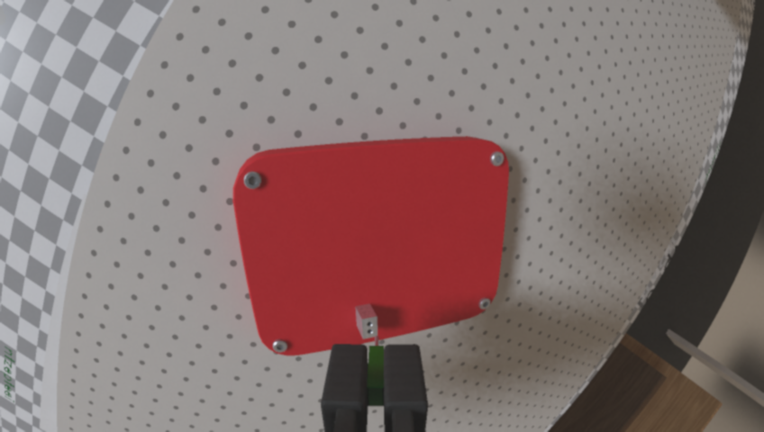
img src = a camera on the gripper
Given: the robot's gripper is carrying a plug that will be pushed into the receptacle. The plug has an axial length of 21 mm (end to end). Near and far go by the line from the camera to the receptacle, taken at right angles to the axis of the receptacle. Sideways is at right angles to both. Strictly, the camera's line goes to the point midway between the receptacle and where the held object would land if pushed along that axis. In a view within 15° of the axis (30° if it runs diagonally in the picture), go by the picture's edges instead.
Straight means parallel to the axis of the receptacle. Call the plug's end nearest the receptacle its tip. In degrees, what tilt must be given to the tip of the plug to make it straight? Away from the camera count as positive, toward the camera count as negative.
-9°
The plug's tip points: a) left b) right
b
